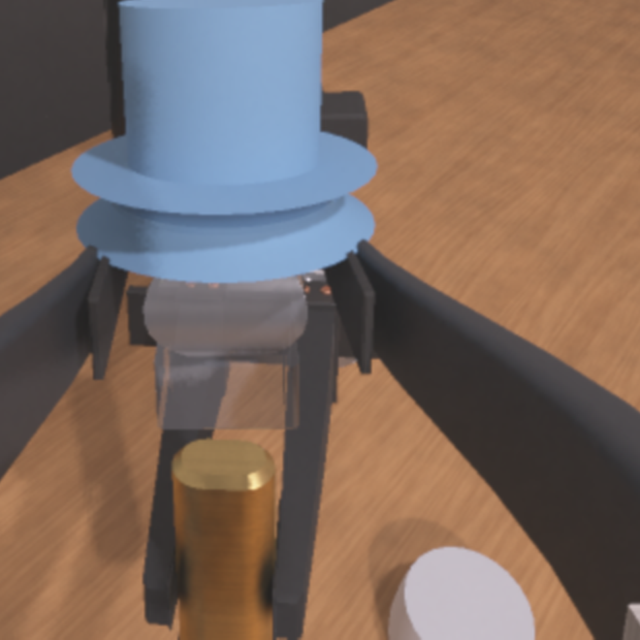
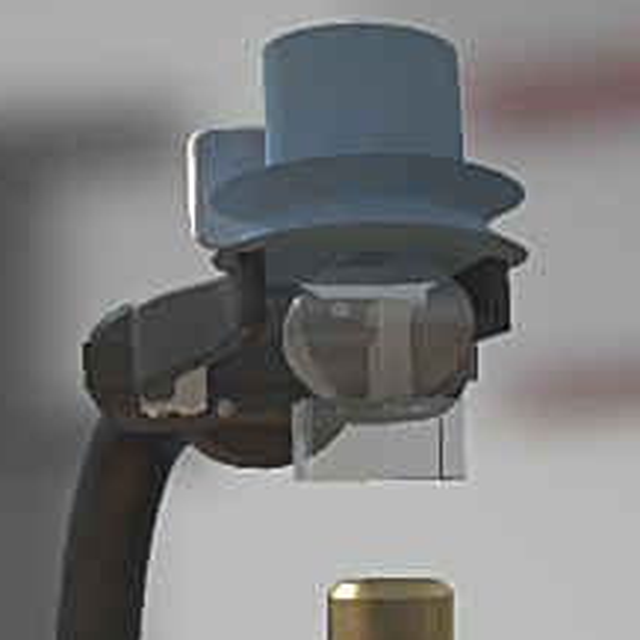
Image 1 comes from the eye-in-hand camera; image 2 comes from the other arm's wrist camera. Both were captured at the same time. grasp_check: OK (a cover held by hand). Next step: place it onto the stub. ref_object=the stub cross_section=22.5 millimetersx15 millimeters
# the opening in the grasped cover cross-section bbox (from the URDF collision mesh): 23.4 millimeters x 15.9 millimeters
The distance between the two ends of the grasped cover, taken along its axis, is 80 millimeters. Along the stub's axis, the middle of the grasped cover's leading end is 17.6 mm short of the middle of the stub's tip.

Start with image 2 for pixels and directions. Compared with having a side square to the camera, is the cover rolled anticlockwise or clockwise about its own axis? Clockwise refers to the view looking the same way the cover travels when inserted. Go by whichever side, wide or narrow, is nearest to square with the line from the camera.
anticlockwise

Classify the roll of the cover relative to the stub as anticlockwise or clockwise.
anticlockwise

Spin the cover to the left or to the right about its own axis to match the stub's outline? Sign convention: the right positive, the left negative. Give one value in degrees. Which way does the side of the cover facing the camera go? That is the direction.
-3

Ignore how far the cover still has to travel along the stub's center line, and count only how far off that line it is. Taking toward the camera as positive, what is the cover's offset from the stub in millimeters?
-4 mm

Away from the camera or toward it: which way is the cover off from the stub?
away

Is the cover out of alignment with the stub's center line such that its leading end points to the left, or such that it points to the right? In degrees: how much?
0°

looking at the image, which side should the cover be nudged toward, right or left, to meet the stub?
right

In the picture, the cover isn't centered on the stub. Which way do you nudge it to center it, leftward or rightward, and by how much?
Rightward, 2 mm
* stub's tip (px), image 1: (223, 456)
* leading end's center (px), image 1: (227, 398)
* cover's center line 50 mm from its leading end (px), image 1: (223, 164)
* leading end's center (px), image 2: (377, 480)
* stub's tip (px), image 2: (390, 581)
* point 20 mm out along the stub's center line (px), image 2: (388, 466)
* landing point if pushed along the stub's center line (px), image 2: (379, 578)
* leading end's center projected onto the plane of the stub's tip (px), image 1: (229, 470)

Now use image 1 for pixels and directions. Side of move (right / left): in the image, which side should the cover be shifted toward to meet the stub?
Left
